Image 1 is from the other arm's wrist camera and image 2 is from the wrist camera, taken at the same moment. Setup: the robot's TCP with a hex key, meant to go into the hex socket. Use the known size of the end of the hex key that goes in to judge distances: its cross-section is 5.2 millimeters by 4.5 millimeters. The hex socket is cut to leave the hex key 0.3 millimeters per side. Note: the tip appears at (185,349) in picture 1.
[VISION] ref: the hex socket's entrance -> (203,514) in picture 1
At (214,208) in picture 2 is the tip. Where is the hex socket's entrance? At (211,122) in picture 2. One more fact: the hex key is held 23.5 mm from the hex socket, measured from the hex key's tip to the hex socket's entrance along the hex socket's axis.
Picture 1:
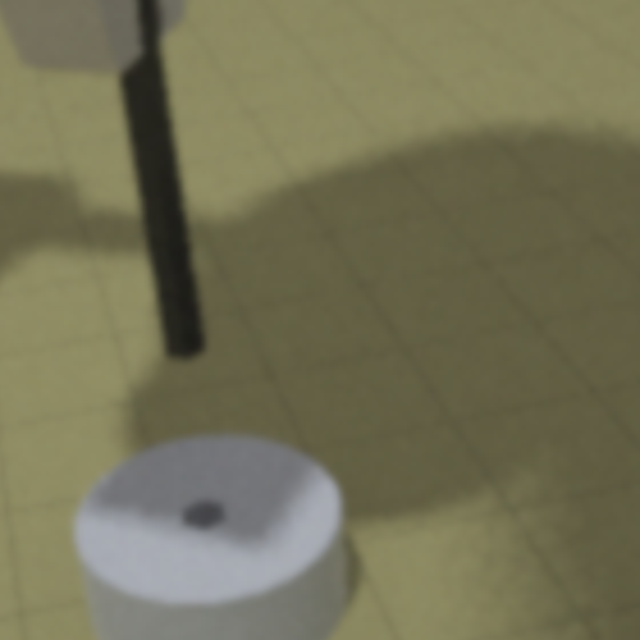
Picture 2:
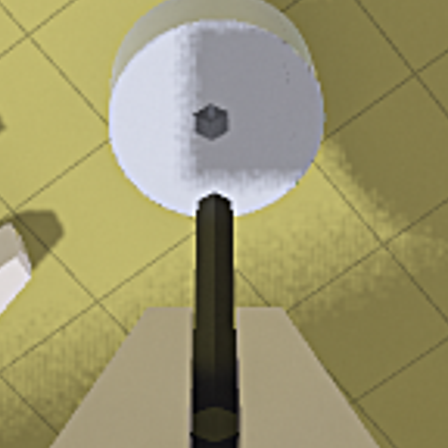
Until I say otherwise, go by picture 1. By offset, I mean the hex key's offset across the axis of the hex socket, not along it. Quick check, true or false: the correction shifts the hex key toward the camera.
False

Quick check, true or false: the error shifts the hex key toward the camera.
True

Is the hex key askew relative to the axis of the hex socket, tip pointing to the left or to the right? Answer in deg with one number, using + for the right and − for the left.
1.4

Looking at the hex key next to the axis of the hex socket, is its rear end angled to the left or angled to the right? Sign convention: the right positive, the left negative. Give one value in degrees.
-1.4
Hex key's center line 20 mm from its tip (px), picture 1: (159,184)
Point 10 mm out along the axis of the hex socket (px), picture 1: (194,445)
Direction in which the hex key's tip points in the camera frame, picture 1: [0.13, 0.82, 0.56]
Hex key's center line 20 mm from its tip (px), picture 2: (214,296)
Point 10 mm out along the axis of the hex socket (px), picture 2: (214,154)
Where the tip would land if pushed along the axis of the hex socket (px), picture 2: (207,128)
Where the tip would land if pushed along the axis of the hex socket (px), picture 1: (208,519)
